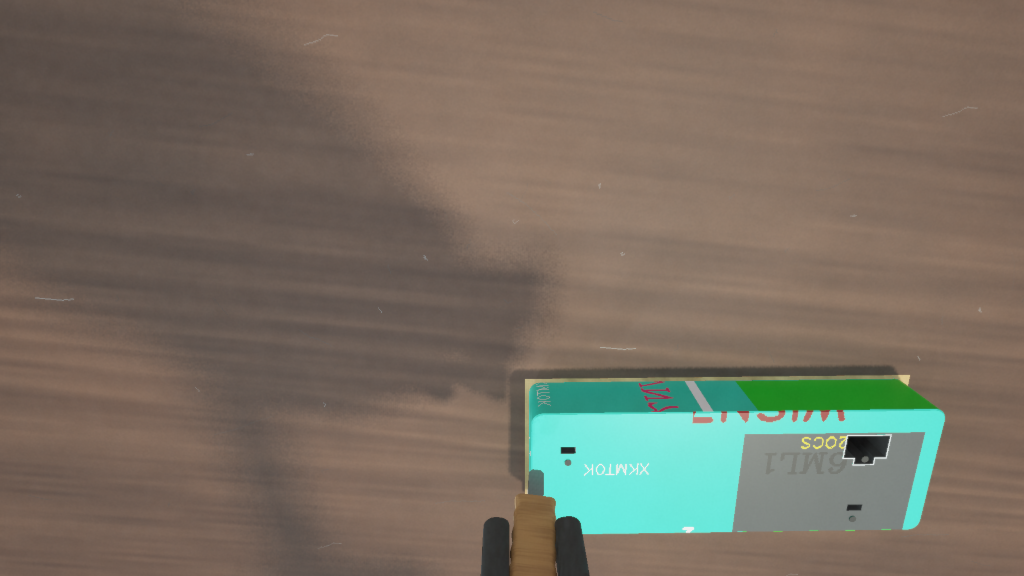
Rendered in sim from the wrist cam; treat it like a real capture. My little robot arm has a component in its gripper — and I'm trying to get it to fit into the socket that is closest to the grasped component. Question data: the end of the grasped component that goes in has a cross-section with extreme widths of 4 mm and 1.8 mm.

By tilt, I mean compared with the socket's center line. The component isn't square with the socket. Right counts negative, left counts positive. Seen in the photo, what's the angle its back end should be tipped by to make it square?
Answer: -4°
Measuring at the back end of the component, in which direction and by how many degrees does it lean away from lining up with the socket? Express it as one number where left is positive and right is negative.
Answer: +4°
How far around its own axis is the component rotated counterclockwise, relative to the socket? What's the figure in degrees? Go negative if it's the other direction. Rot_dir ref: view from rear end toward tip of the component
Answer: -6
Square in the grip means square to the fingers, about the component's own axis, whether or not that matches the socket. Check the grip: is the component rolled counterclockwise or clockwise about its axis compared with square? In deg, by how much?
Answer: clockwise, 6 degrees
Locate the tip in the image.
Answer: (536, 471)
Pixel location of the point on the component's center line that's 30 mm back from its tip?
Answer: (533, 553)
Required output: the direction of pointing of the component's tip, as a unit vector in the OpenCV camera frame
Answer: [0.05, -0.32, 0.95]
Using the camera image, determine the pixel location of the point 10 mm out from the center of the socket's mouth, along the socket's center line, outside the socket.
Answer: (571, 471)
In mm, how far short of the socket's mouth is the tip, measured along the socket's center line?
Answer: 9 mm
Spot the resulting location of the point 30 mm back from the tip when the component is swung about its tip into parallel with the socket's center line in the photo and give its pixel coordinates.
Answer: (542, 552)
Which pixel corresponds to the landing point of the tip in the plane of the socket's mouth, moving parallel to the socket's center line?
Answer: (534, 450)
